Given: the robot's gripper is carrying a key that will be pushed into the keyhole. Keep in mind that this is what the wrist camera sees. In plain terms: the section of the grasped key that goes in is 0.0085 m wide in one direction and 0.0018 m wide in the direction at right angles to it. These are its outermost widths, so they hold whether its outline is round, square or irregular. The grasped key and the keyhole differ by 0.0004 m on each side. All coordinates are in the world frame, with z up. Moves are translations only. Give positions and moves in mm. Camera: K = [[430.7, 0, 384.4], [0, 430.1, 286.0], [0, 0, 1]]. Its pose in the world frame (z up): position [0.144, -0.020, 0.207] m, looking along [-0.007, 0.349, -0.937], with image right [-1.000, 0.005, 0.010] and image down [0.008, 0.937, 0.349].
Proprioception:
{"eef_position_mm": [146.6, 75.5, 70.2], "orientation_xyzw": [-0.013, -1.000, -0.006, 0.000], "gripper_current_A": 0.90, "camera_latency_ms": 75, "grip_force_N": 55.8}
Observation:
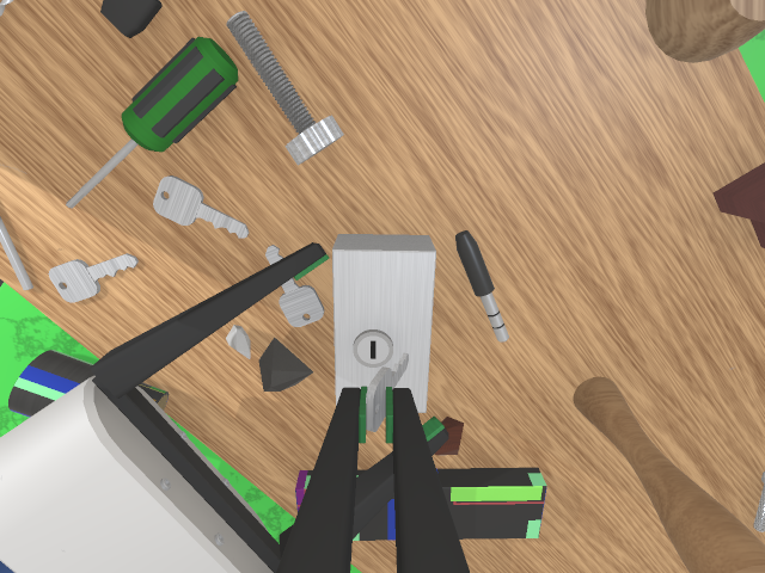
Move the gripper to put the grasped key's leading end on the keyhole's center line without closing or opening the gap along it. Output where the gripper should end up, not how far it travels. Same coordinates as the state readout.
[161.6, 76.3, 70.2]
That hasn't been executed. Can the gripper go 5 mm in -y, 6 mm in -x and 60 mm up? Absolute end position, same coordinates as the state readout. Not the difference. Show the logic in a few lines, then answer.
Now at [146.6, 75.5, 70.2]
Move by [-6.0, -5.0, 60.0]
x: 146.6 - 6.0 = 140.6
y: 75.5 - 5.0 = 70.5
z: 70.2 + 60.0 = 130.2
=> [140.6, 70.5, 130.2]
